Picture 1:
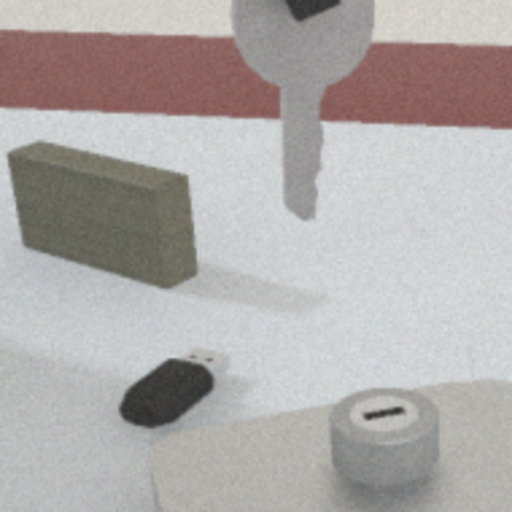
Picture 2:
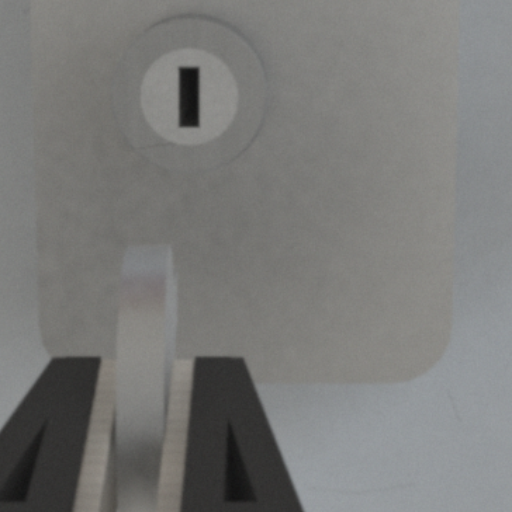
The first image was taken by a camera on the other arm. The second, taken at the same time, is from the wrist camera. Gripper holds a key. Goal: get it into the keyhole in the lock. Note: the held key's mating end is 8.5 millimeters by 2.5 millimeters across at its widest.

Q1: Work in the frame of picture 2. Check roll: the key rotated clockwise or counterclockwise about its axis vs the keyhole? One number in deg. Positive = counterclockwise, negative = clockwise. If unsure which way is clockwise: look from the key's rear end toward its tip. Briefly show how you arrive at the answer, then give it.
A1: Across its tip, its midline runs from [155, 279] to [177, 279]
Matched to the keyhole, that would run from [155, 279] to [177, 279]
So it's rolled about 0°
=> 0
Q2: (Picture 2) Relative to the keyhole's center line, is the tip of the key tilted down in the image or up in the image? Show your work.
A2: Tip at [166, 279]
50 mm back along its center line: [140, 457]
If it were straight, that would be at [110, 475]
The difference has a component of 17.8 px up in the image
At about 13.0 px/mm, that's 17.8 / 13.0 = 1.4 mm
Its rear end leans asin(1.4 / 50) = 2° that way, so its tip points down in the image
=> down
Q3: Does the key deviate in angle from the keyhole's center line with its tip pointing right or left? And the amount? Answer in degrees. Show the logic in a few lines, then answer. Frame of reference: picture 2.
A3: Tip at [166, 279]
50 mm back along its center line: [140, 457]
If it were straight, that would be at [110, 475]
The difference has a component of 29.9 px right
At about 13.77 px/mm, that's 29.9 / 13.77 = 2.2 mm
Its rear end leans asin(2.2 / 50) = 3° that way, so its tip points left
=> 3° left
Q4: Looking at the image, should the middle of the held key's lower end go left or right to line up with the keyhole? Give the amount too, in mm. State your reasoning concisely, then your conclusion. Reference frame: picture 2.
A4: Tip at [166, 279], keyhole at [189, 97]
Gap along the axis ≈ 46.2 mm
Pushed straight in, it lands at [191, 191]
Its miss has a component of 1.1 px right
Scale that way ≈ 6.72 px/mm
Offset = 1.1 / 6.72 = 0.2 mm
=> 0.2 mm left
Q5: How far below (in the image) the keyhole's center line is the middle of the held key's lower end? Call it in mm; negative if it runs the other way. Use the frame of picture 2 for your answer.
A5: 14.4
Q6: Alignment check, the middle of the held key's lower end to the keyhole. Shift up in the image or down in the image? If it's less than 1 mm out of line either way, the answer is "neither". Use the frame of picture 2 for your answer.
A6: up
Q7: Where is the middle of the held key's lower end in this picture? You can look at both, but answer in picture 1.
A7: [307, 217]
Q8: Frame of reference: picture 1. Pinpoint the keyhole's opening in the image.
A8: [384, 413]
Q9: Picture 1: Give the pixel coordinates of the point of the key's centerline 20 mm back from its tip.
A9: [305, 115]
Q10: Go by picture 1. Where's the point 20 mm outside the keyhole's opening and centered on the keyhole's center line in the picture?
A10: [382, 329]
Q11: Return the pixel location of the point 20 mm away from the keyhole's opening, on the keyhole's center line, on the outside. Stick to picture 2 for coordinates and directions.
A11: [179, 118]
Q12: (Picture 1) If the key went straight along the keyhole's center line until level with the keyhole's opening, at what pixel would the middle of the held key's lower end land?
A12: [318, 426]
